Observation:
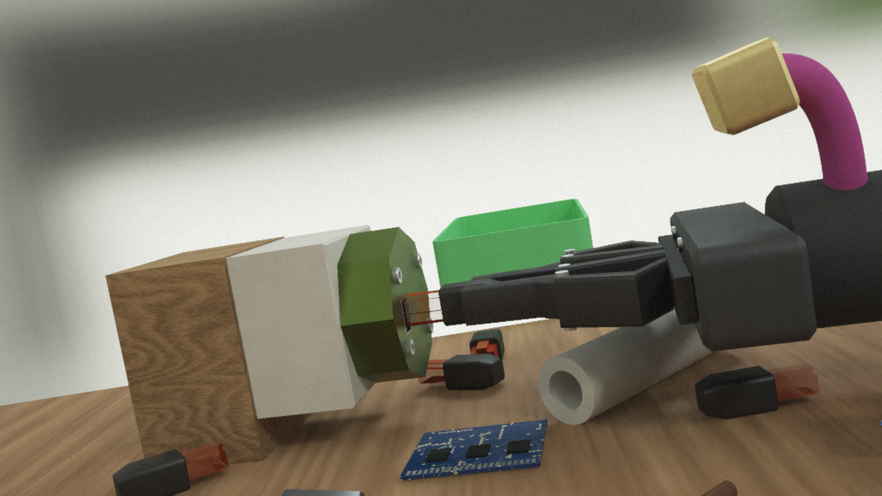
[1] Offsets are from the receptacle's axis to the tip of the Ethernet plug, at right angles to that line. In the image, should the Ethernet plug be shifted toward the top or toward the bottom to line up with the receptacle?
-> Toward the bottom
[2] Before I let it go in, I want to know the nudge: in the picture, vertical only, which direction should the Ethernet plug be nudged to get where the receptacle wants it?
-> Down
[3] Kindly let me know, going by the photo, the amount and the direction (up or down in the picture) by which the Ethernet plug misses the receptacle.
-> Up, 2.0 mm
